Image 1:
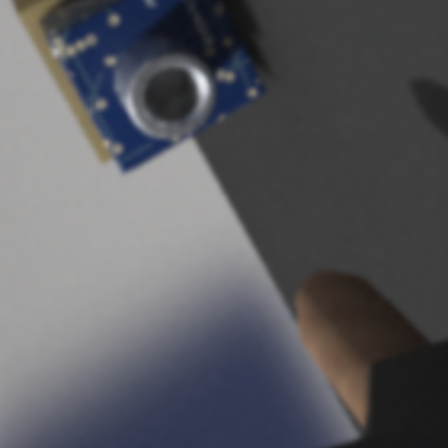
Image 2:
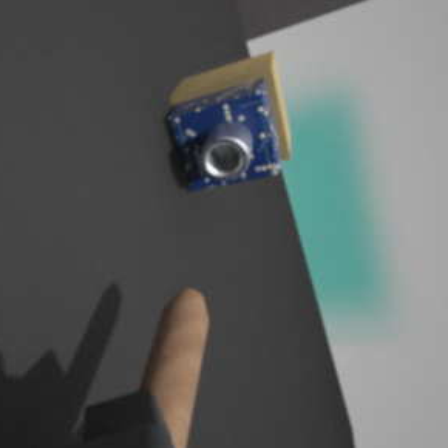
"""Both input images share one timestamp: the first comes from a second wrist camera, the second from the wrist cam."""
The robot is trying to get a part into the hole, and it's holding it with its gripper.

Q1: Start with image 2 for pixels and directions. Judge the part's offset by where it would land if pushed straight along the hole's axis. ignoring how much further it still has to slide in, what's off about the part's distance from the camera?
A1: it's too close
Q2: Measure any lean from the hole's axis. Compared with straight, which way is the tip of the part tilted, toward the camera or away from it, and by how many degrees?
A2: Toward the camera, 3°
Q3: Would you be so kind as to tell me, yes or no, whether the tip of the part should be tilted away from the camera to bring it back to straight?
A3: Yes
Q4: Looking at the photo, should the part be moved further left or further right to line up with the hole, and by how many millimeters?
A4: Further left, 1.0 mm
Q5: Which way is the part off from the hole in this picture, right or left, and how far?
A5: Right, 1.0 mm
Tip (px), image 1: x=321, y=295
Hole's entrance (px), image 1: x=173, y=96
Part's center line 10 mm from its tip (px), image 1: x=360, y=340
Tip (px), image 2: x=189, y=298
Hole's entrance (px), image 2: x=223, y=159
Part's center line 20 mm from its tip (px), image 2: x=168, y=385
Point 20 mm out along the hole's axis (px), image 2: x=216, y=187
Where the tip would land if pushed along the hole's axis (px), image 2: x=228, y=155
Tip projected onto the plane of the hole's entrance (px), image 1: x=167, y=106
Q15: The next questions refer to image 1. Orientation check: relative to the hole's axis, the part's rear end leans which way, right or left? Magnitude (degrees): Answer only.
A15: Left, 1 deg
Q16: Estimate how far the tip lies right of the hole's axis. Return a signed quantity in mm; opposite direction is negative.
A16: -1.1
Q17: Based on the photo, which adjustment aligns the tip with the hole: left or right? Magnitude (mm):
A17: Right, 1.1 mm
